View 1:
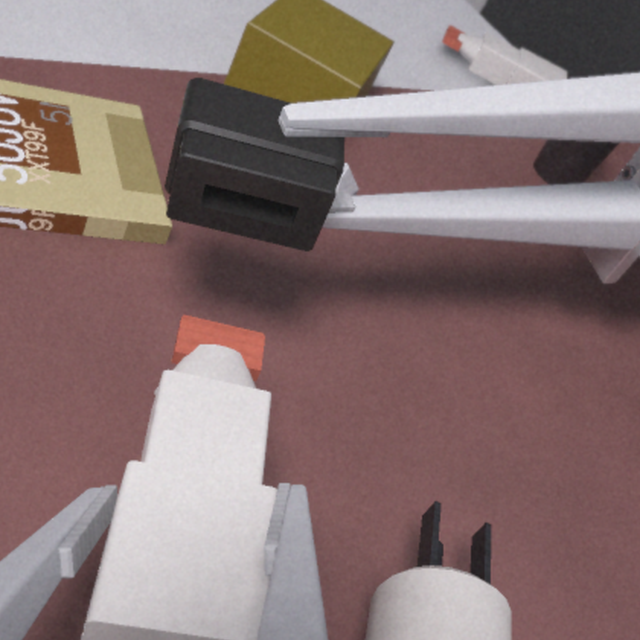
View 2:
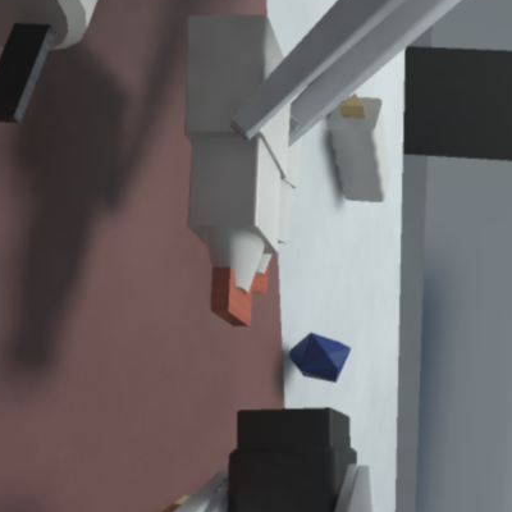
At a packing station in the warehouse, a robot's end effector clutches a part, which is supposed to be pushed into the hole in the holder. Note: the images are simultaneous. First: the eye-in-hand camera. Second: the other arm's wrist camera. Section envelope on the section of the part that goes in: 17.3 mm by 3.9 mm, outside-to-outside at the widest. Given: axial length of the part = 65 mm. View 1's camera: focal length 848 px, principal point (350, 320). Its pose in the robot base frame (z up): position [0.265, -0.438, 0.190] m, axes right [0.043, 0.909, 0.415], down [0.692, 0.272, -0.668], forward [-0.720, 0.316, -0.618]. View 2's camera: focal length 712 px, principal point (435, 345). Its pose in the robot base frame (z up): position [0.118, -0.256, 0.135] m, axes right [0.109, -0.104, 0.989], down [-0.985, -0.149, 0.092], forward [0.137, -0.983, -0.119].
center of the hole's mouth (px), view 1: (249, 206)
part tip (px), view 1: (222, 329)
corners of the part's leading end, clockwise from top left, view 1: (184, 314), (263, 333), (258, 344), (180, 326)
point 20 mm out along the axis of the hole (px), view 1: (240, 278)
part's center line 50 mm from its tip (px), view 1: (185, 559)
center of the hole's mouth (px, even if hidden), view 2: (298, 413)
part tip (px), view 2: (231, 319)
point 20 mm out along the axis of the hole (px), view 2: (298, 323)
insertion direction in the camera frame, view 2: [0.03, 0.99, -0.15]
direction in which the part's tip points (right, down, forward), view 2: [0.00, 0.99, -0.17]
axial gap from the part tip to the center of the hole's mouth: 21.4 mm
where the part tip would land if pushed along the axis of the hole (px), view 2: (229, 415)
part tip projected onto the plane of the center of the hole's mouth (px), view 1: (232, 253)
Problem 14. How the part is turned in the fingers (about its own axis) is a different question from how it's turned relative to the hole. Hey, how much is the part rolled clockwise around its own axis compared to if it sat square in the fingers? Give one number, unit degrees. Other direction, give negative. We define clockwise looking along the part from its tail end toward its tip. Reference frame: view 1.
20
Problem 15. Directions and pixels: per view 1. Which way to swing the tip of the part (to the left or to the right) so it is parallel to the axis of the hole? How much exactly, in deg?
left, 1 degree
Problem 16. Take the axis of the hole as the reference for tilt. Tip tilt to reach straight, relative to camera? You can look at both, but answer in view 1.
2° toward the camera.
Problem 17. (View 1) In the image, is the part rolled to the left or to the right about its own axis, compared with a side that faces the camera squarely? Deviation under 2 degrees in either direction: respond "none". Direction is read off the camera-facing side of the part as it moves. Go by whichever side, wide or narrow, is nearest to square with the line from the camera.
right
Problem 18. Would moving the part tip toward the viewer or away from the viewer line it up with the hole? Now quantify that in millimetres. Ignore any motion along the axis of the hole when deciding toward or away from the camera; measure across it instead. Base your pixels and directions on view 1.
toward, 14.9 mm
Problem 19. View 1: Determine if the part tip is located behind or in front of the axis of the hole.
behind
